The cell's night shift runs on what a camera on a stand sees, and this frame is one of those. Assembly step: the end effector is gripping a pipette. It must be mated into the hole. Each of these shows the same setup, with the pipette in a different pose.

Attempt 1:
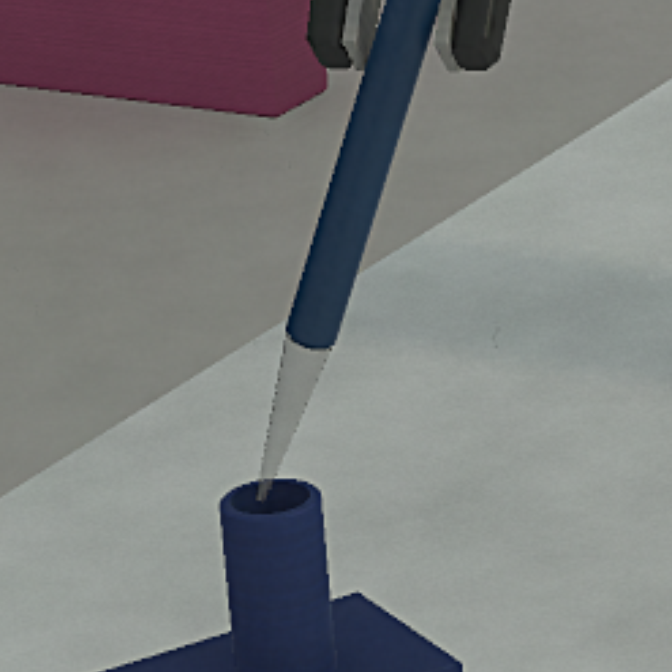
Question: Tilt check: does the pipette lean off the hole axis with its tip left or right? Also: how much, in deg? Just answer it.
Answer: Left, 21 degrees
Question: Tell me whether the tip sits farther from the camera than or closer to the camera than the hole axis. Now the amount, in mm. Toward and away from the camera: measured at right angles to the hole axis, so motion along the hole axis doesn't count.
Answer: Closer, 4.2 mm

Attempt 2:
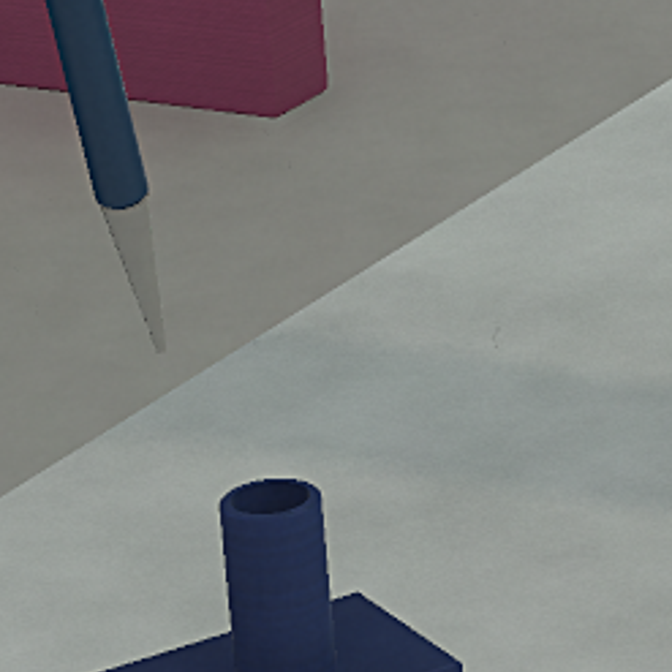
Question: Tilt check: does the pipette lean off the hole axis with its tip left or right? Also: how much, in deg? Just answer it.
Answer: Right, 7 degrees
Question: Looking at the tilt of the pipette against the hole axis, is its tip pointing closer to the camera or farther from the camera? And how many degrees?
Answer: Farther, 11 degrees
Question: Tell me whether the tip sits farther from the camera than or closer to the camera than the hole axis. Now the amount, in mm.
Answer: Closer, 4.7 mm

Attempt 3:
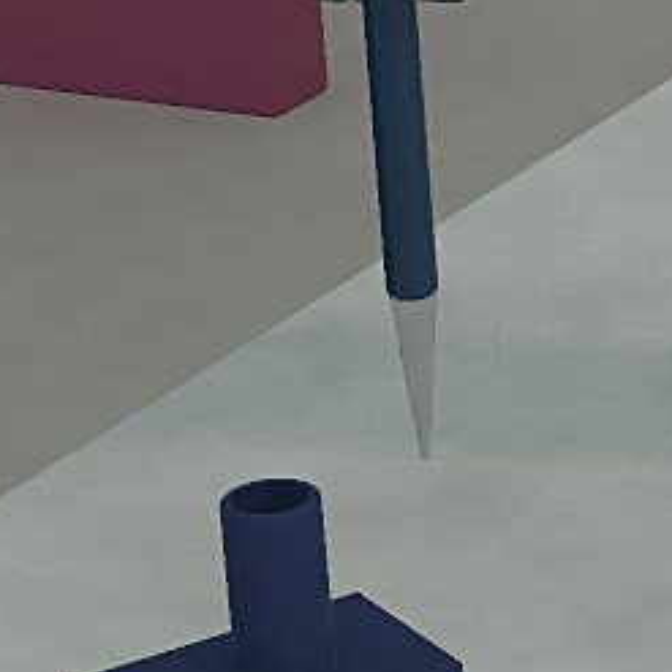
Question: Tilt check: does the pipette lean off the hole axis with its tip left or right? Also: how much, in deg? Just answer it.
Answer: 0 degrees
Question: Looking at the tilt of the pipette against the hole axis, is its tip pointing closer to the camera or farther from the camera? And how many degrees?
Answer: 0 degrees
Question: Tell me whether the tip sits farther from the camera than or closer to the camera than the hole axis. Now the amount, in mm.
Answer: Closer, 6.6 mm

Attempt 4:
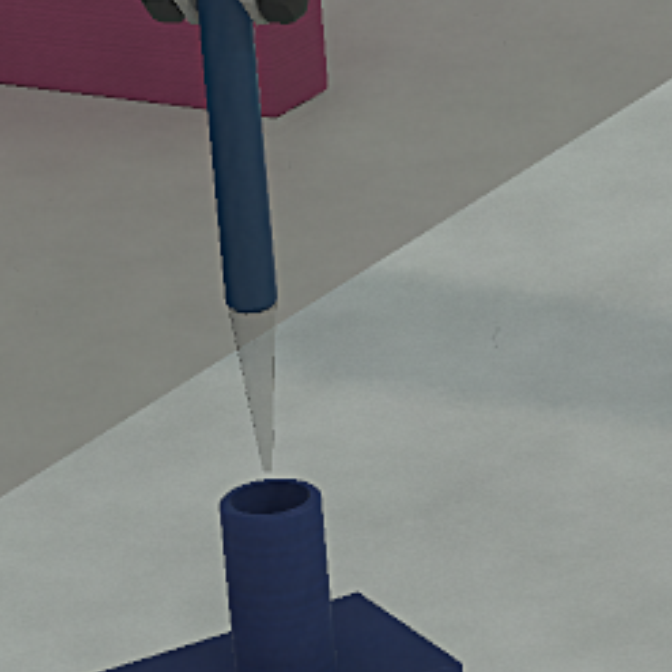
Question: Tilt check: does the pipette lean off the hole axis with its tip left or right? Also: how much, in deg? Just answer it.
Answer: 0 degrees
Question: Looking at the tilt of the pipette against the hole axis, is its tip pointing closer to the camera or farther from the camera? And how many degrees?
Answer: 0 degrees
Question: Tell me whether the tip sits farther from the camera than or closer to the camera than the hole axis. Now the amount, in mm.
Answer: 0.0 mm

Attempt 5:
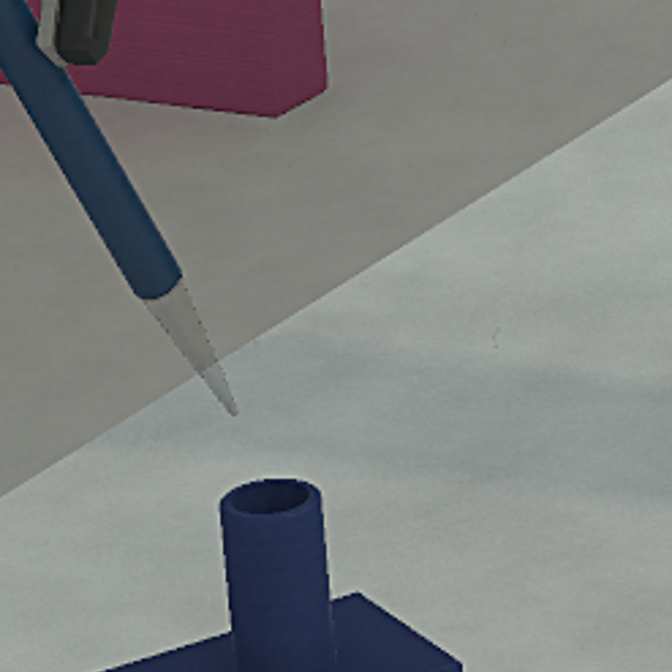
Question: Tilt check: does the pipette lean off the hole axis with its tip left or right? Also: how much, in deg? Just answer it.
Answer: Right, 20 degrees
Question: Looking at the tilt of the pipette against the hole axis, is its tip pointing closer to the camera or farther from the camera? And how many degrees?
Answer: Farther, 15 degrees
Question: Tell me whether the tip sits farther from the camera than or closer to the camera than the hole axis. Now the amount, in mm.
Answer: Farther, 7.3 mm

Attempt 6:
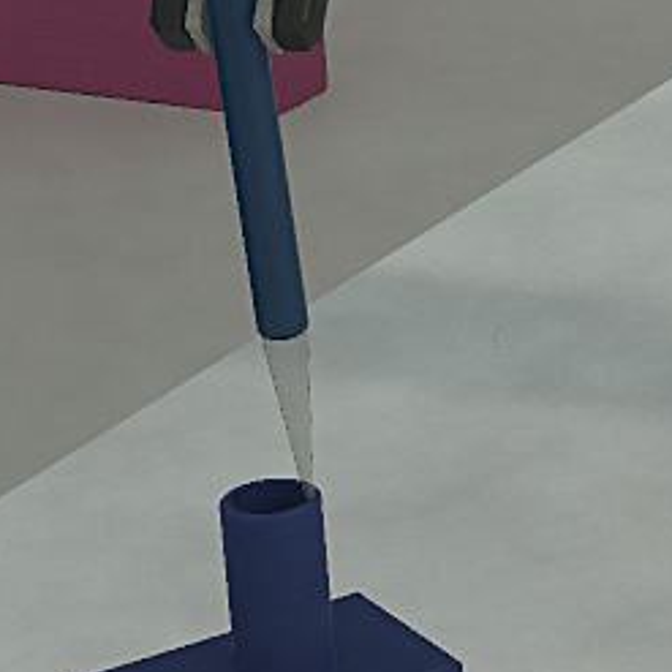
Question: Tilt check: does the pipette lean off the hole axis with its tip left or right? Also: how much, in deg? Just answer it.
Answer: Right, 3 degrees
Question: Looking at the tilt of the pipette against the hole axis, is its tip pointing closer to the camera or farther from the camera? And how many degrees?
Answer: Closer, 1 degree
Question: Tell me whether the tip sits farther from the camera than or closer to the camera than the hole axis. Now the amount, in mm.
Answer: Closer, 1.4 mm
